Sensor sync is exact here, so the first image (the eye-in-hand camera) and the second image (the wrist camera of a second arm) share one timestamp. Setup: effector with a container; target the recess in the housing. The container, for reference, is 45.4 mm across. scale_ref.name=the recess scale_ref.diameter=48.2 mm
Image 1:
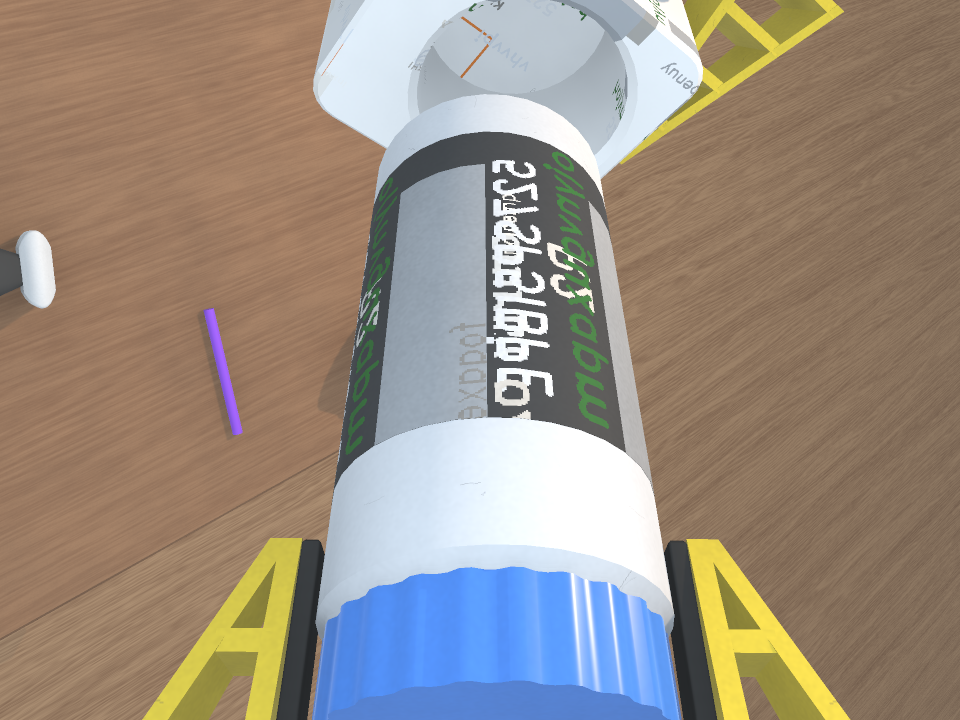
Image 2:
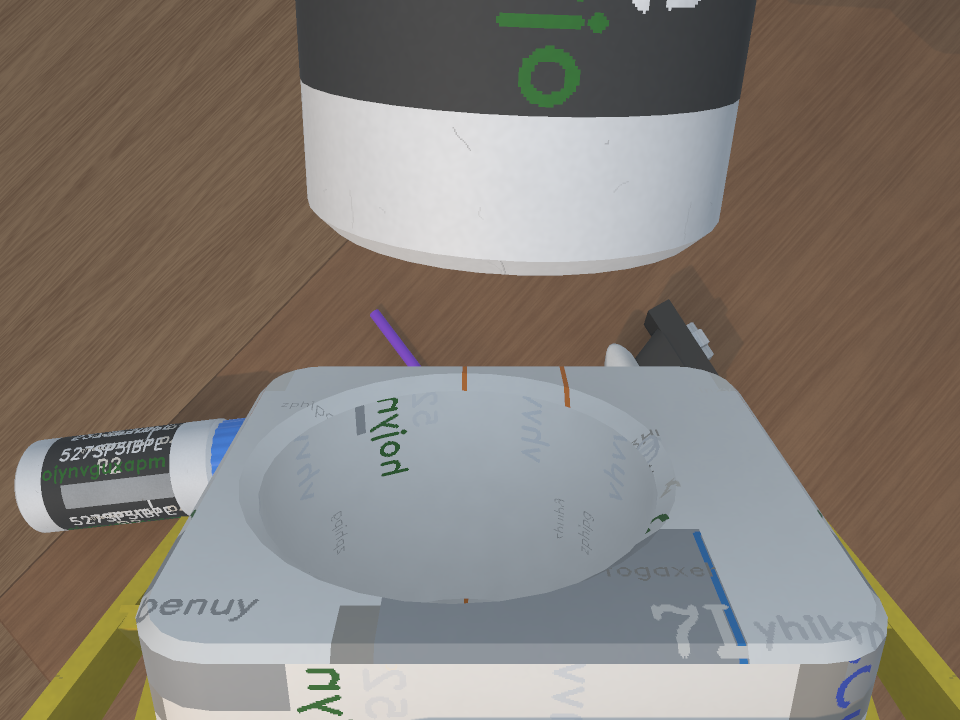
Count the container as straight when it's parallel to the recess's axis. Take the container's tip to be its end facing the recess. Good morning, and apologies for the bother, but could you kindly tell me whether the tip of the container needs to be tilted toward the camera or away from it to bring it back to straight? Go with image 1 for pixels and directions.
Toward

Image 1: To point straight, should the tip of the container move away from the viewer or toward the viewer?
toward

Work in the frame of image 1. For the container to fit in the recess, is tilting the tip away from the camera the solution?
No

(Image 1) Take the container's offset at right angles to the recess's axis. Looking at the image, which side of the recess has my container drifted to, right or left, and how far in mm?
Left, 8 mm

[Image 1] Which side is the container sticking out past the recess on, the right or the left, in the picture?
left
